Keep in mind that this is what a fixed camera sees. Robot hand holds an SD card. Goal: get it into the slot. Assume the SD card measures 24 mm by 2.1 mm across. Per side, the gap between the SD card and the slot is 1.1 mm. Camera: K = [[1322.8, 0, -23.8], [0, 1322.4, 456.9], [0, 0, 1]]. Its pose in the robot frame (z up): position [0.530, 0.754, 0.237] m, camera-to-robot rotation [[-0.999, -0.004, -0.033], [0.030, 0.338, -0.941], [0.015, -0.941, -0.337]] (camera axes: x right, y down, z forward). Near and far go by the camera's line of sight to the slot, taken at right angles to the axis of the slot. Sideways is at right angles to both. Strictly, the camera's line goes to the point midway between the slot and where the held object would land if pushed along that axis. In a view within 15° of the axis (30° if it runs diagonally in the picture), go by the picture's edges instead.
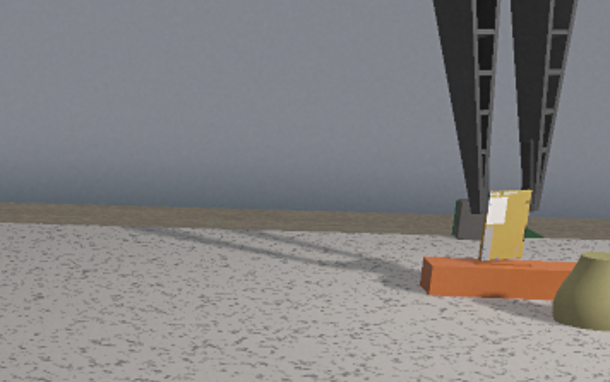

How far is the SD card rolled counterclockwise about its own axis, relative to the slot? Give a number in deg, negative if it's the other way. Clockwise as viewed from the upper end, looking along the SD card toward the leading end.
27.6
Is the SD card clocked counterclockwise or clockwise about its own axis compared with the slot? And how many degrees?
Counterclockwise, 27.6°
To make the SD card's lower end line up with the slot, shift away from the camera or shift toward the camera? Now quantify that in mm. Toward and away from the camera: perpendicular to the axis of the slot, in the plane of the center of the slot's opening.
Hard to tell from this view: somewhere between 14 mm toward and 5 mm away. A closer look or another angle would help.
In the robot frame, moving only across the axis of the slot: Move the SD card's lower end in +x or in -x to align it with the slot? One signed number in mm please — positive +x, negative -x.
1
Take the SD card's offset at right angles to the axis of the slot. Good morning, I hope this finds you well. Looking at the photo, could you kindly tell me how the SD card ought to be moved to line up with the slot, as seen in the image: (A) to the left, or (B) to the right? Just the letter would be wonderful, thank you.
B
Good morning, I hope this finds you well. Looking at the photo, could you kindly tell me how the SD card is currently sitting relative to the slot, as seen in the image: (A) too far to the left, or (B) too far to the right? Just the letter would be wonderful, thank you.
A
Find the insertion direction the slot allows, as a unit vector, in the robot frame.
[0.00, 0.00, -1.00]
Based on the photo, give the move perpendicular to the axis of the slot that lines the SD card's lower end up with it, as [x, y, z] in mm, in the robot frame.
[0.7, 5.2, 0.0]
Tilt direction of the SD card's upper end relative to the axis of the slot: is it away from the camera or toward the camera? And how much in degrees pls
Away, 0.6°
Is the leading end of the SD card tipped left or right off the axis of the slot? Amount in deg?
Right, 0.5°
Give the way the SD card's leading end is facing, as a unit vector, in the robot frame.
[0.00, 0.01, -1.00]
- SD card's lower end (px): (500, 259)
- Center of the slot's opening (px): (502, 264)
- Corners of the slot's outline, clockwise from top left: (472, 262), (530, 264), (533, 266), (474, 264)
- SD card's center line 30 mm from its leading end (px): (509, 195)
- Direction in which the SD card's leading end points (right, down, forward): [-0.01, 0.95, 0.33]
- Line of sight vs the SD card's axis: 80.5°
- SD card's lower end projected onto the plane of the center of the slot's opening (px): (499, 262)
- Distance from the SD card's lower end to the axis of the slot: 5 mm
